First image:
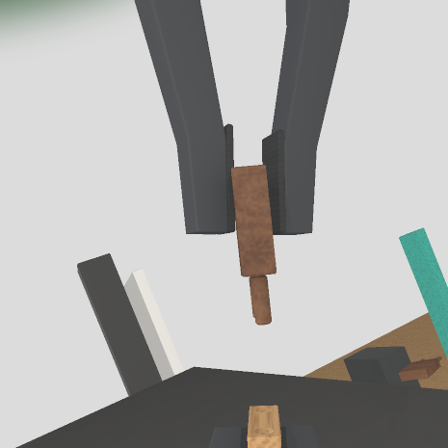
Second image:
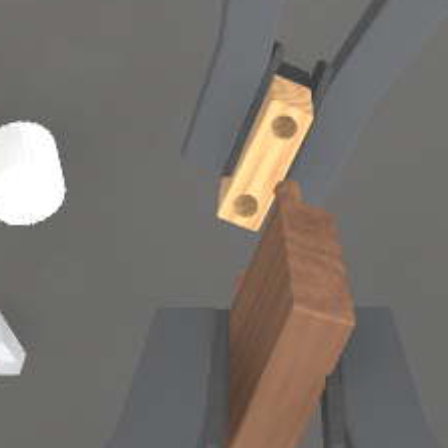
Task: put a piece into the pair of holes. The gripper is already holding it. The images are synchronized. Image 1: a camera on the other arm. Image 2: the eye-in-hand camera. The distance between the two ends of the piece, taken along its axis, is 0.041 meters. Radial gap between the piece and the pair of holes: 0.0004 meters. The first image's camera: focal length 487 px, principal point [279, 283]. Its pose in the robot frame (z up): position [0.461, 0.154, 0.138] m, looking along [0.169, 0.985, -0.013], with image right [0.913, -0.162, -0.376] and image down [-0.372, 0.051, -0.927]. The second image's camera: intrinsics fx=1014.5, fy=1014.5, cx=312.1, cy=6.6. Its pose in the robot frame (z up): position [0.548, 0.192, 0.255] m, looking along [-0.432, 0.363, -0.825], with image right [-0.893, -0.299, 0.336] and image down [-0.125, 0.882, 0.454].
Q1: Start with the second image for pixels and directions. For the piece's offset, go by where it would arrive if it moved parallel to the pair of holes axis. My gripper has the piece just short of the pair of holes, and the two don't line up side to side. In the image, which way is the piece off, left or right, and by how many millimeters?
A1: Right, 1 mm
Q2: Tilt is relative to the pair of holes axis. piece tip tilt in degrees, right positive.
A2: -4
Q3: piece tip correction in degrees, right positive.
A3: 4
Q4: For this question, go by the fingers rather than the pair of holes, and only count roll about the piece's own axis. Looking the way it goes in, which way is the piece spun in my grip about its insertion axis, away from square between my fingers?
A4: Clockwise
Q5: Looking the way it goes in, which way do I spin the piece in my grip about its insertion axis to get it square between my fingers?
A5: Counterclockwise
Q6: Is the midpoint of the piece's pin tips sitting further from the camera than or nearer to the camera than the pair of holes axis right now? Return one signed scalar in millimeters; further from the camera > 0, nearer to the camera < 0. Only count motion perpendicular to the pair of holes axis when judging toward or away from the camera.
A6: -2
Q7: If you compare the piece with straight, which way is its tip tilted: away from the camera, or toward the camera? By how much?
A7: Toward the camera, 3 degrees
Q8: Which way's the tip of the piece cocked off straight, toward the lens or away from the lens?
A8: Toward
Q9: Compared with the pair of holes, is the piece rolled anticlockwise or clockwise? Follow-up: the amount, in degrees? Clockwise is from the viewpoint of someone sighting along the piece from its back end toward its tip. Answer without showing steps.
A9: 3° anticlockwise
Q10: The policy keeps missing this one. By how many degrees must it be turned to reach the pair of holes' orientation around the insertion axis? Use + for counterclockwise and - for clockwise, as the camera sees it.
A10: -3°
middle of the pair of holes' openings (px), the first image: [263, 419]
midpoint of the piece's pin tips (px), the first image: [262, 320]
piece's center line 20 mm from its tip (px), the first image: [254, 250]
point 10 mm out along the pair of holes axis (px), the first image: [263, 385]
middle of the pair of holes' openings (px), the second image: [264, 167]
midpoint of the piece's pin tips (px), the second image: [266, 234]
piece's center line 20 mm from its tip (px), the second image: [273, 307]
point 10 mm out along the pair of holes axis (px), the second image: [263, 190]
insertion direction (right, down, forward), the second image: [-0.03, -0.30, 0.95]
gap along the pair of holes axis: 29 mm
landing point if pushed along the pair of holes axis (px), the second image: [268, 159]
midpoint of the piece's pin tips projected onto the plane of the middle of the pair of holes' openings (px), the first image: [263, 421]
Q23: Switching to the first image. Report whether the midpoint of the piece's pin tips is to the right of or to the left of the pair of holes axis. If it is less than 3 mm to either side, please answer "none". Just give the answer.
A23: none
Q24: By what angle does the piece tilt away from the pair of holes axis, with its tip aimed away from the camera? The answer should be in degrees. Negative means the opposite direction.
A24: -1
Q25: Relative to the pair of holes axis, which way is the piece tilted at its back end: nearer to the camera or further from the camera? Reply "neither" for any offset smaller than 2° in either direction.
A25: neither
